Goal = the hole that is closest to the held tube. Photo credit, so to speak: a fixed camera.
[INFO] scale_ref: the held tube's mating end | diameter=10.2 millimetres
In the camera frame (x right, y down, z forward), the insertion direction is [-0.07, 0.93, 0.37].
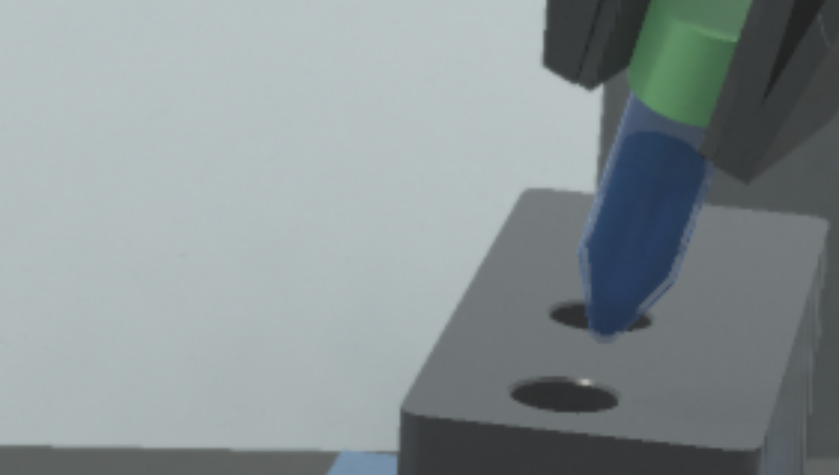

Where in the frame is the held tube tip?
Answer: x=602, y=336

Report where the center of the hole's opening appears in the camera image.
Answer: x=564, y=394

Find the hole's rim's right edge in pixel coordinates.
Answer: x=618, y=398

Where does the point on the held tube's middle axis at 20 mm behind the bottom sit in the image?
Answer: x=657, y=175

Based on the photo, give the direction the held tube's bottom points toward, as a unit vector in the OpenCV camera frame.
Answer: [-0.28, 0.74, 0.61]

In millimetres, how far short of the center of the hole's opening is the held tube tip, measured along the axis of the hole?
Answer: 7.4 mm

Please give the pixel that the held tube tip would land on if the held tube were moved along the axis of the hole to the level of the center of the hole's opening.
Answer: x=596, y=405

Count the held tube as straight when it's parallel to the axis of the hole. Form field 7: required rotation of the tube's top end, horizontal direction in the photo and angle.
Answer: Left, 12°

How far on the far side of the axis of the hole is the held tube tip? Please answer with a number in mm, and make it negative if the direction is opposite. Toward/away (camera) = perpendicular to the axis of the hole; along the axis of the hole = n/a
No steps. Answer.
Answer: -2.9

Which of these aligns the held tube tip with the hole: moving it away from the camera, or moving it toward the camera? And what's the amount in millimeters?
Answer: 2.9 mm away

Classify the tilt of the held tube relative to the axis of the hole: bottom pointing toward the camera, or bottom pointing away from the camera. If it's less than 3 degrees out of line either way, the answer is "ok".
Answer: Away

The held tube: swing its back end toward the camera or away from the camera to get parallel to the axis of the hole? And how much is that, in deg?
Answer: 17 degrees away

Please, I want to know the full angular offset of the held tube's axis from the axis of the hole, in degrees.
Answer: 21
